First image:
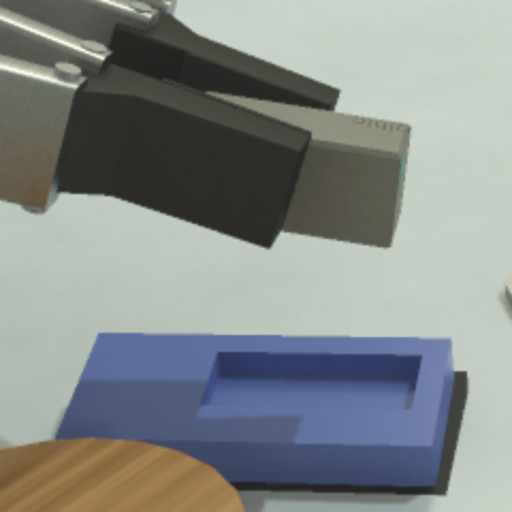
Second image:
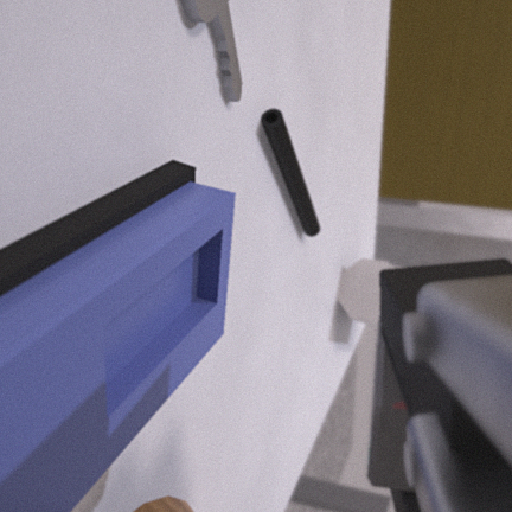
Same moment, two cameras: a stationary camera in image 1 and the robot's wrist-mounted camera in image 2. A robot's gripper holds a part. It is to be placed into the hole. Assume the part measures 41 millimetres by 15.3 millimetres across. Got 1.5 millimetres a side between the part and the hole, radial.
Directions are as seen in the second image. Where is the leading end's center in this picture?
[375, 369]
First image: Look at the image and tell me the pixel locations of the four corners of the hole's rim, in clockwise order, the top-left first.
[217, 351], [422, 355], [411, 409], [199, 405]
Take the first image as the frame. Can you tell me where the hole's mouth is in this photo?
[312, 379]
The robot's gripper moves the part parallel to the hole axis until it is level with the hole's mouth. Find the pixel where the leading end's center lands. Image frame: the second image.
[171, 307]
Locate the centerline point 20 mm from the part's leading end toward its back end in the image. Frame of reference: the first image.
[300, 123]
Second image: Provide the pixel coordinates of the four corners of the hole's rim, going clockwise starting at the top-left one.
[103, 326], [223, 228], [217, 303], [107, 418]
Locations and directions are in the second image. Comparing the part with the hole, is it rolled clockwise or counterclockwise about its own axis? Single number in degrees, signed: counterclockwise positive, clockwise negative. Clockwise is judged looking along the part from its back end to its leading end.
0
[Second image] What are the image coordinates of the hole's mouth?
[171, 312]
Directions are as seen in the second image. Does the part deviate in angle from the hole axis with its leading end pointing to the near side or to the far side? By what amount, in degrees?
Near side, 5°
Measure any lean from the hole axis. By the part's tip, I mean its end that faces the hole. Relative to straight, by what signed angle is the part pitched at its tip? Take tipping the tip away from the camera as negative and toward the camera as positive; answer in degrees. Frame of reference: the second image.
+5°
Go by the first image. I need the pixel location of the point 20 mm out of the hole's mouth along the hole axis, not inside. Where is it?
[301, 301]
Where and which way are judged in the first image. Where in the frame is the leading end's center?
[291, 216]
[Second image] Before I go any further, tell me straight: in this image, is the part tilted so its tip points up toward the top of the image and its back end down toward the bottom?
No
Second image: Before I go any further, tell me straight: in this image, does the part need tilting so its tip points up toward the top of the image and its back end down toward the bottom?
Yes
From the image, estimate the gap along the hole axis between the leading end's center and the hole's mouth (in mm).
39.5 mm
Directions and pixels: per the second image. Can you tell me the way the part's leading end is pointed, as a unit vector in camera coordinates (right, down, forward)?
[-0.99, -0.09, 0.13]
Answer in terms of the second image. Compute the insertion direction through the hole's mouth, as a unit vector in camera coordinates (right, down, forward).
[-0.94, -0.28, 0.21]
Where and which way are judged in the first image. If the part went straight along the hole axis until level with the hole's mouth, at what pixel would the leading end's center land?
[313, 376]
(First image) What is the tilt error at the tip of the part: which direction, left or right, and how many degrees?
Left, 11°
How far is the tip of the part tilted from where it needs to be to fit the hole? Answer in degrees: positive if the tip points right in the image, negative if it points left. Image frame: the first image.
-11°
